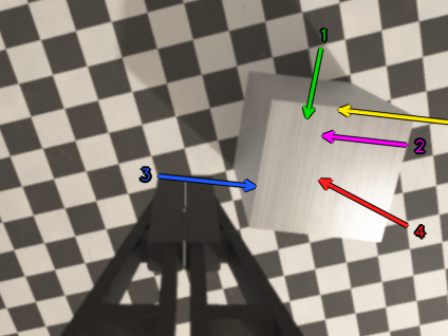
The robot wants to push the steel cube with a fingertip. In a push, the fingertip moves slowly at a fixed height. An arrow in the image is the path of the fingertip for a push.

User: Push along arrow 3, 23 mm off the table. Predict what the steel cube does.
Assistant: It slides, and turns counterclockwise by about 20° (seen from above).
